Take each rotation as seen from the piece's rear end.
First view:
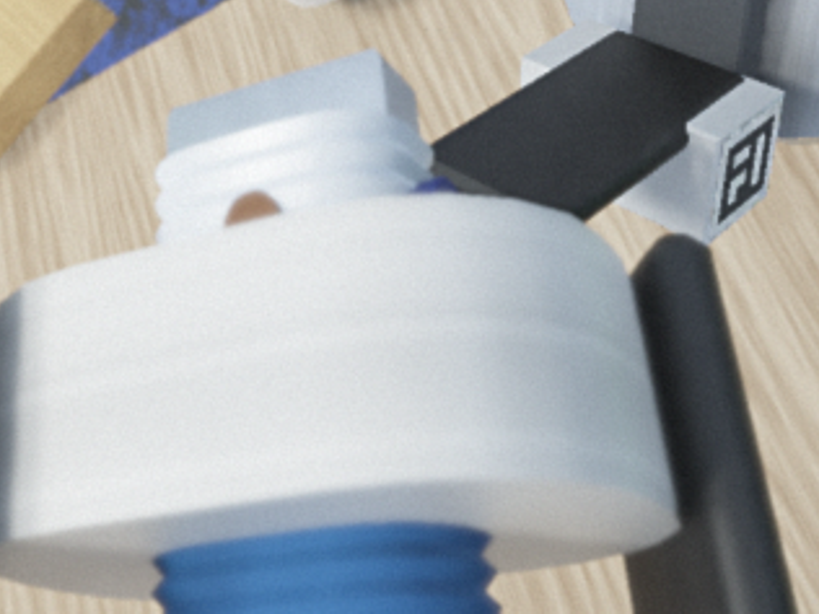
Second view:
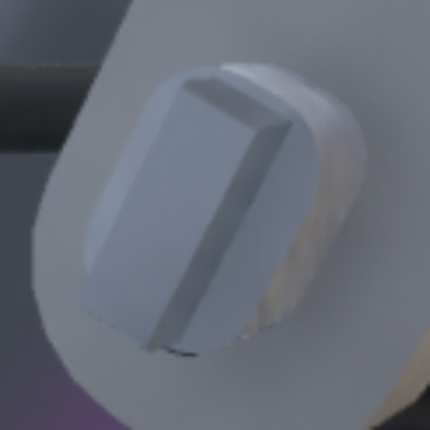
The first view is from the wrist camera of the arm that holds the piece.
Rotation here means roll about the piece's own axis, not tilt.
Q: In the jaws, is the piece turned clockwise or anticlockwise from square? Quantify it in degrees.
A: Anticlockwise, 31 degrees
